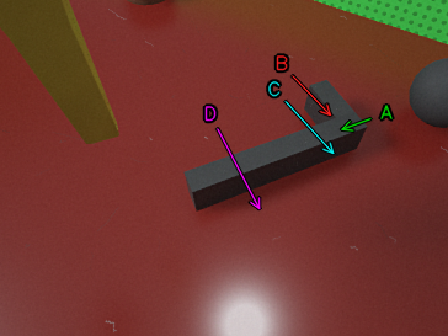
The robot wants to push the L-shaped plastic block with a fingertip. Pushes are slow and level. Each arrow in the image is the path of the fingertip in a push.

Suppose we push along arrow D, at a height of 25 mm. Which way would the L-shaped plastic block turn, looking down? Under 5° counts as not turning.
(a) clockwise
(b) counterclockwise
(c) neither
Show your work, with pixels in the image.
The push goes from (217, 128) to (259, 208).
In the image, it goes mostly down.
The center of mass is at (290, 147). Projected to the push's height, it's at (292, 139).
The push's line passes left of the center of mass.
Pushing down, left of the center of mass, turns it counterclockwise.
Answer: b
